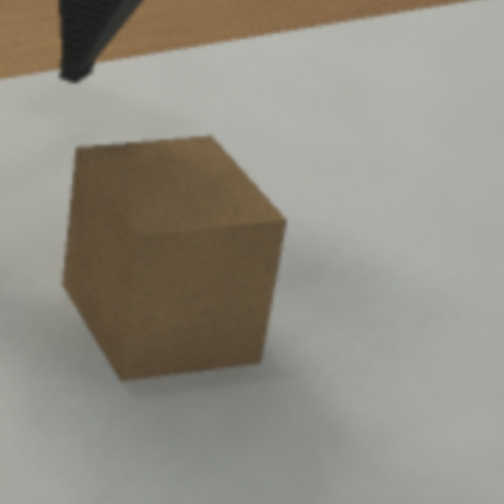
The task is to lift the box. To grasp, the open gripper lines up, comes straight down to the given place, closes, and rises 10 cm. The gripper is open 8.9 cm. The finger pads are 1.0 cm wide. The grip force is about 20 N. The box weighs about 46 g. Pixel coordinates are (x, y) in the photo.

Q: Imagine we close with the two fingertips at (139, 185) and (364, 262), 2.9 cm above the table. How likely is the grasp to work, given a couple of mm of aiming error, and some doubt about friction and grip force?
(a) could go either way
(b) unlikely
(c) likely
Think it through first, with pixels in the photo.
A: Way in: clear.
The fingers overlap it by 2.9 cm from their tips.
They meet a corner or a slope.
That's too steep for friction to hold.
Answer: b
